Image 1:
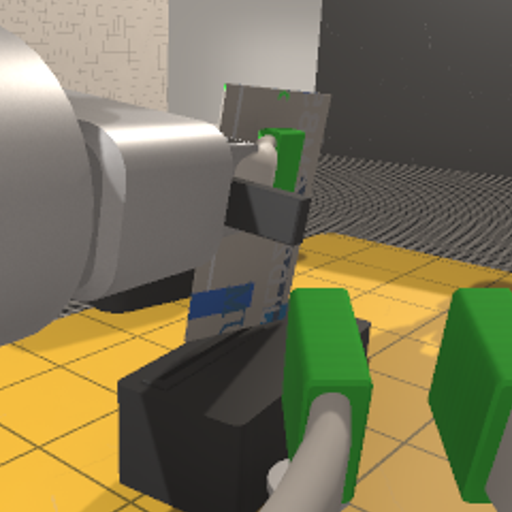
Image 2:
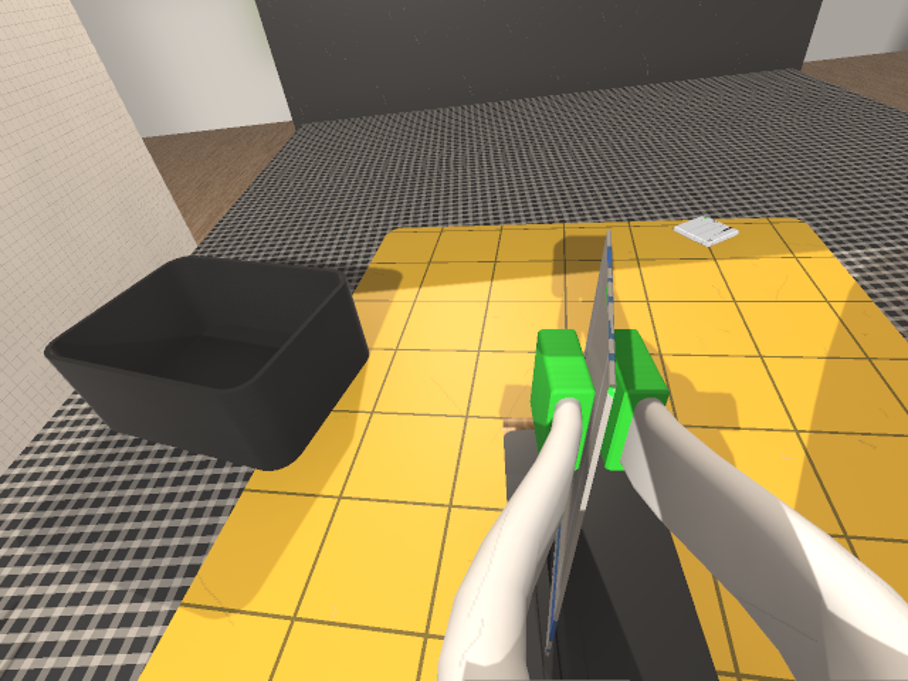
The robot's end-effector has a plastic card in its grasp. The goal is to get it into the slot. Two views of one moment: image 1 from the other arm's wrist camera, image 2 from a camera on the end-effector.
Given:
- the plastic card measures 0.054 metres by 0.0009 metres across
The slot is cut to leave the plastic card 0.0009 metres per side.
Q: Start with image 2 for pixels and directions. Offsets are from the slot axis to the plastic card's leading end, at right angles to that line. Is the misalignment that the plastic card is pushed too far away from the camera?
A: Yes
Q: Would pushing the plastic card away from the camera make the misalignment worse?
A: Yes
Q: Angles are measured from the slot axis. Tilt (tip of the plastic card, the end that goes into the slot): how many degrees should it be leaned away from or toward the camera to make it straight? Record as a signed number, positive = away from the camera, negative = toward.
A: 5°
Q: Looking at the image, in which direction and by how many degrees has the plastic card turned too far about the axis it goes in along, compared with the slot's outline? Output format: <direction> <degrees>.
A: clockwise 12
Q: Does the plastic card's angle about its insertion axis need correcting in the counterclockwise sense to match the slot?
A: Yes.
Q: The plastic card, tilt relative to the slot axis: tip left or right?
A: Left
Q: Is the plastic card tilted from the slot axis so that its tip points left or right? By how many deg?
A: Left, 5 degrees
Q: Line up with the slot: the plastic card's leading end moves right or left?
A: Right
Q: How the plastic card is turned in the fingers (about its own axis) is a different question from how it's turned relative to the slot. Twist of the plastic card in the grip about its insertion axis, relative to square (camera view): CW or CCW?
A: CW
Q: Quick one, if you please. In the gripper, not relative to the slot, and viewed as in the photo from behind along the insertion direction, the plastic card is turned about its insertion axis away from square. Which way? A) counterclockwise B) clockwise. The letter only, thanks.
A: B
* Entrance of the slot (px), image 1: [208, 351]
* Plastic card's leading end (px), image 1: [237, 329]
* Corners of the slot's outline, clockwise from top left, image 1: [157, 378], [245, 326], [251, 327], [164, 380]
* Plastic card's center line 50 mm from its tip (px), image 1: [262, 197]
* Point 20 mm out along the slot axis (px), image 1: [210, 297]
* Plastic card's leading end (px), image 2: [555, 553]
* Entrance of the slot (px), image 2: [559, 625]
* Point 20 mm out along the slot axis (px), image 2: [562, 592]
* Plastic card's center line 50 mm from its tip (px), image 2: [581, 430]
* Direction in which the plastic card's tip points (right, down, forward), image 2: [0.00, 0.80, 0.59]
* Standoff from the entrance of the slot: 2.6 mm
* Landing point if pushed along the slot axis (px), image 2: [555, 557]
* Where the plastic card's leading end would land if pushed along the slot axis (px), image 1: [237, 336]
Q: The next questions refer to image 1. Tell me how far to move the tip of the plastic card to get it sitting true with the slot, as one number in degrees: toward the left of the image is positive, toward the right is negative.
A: -7°
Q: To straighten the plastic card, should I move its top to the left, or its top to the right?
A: Top to the left
